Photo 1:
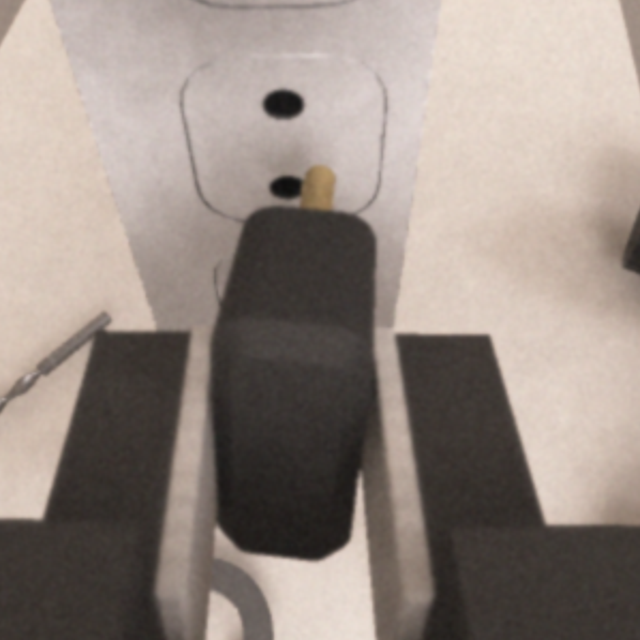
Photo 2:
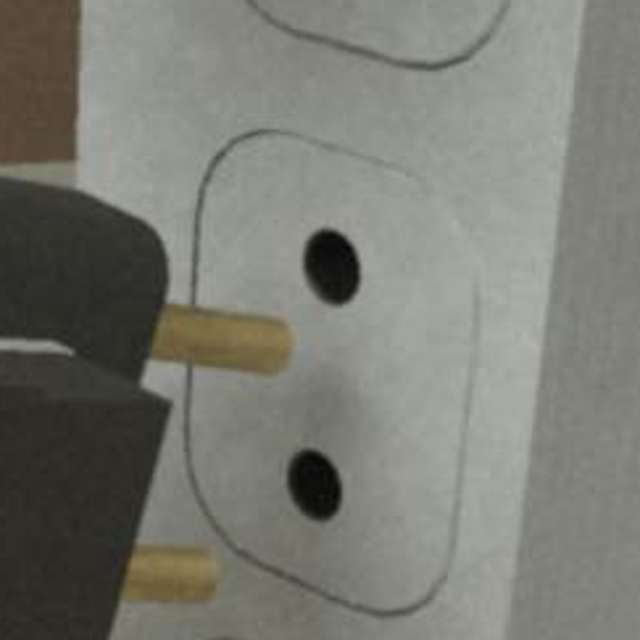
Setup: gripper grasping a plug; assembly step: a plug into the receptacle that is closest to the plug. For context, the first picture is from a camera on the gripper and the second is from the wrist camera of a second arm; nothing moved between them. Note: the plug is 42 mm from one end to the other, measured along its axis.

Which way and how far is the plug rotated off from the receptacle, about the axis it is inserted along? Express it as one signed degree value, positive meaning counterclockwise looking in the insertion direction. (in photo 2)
-2°
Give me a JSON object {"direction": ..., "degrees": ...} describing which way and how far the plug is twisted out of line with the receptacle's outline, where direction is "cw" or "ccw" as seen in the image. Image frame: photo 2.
{"direction": "cw", "degrees": 2}
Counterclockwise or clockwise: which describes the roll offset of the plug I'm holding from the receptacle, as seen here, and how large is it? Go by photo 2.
Clockwise, 2°.
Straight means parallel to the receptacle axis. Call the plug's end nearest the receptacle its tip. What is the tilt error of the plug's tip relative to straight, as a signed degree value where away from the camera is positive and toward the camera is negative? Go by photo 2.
+5°
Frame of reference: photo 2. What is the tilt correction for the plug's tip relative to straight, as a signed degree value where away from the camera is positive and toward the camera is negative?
-5°
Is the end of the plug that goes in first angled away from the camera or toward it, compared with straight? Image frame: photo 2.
away
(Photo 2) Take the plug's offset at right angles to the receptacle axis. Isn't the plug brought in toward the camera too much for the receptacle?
Yes
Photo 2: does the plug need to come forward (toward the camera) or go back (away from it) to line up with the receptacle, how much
back, 3.1 mm
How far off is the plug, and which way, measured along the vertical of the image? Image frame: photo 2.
4.0 mm toward the bottom
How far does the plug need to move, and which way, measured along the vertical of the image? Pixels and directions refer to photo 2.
4.0 mm toward the top
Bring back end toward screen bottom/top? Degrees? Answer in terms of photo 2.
Toward screen bottom, 18°
